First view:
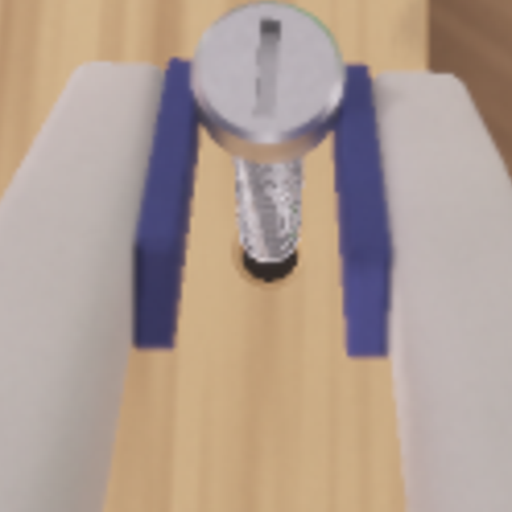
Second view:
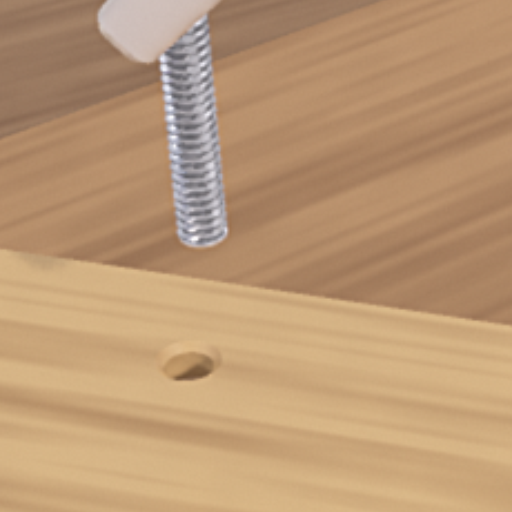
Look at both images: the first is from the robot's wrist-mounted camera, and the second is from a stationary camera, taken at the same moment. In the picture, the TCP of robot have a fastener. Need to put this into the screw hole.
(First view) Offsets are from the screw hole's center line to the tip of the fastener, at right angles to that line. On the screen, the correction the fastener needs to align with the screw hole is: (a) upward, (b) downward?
(a) upward
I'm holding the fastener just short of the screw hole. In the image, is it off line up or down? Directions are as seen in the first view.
down
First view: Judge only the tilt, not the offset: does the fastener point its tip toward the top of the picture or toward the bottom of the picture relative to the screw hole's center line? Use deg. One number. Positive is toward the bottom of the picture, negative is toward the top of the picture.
0.0
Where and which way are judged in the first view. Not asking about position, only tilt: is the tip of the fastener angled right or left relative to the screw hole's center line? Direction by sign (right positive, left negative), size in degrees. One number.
+0.5
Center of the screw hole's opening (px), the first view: (269,250)
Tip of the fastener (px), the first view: (269,233)
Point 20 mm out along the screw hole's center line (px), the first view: (271,183)
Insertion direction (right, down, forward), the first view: [0.02, 0.47, 0.88]
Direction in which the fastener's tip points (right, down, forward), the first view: [0.03, 0.47, 0.88]
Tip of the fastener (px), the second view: (202,235)
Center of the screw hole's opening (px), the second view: (188,360)
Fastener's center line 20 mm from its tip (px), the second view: (185,58)
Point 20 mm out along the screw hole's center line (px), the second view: (171,197)
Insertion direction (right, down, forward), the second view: [0.03, 0.80, 0.59]
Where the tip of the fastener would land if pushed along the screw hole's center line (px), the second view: (215,365)
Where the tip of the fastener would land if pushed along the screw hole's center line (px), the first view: (268,283)
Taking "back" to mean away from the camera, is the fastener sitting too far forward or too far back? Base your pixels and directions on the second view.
too far forward
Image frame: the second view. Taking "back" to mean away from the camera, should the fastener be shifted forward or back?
back
